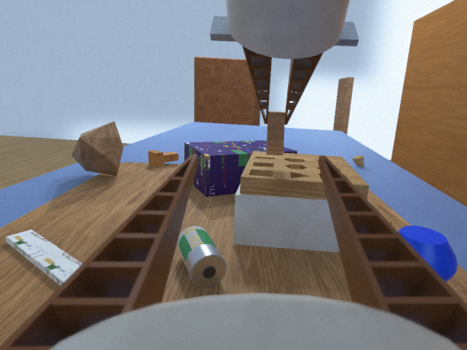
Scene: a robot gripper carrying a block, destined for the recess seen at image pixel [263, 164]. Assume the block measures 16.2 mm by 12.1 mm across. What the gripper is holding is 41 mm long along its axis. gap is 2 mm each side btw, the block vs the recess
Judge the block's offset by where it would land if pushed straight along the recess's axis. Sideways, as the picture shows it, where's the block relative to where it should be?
Too far right
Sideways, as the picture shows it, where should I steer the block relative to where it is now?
Further left
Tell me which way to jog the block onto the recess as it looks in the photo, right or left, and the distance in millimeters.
Left, 10.6 millimeters
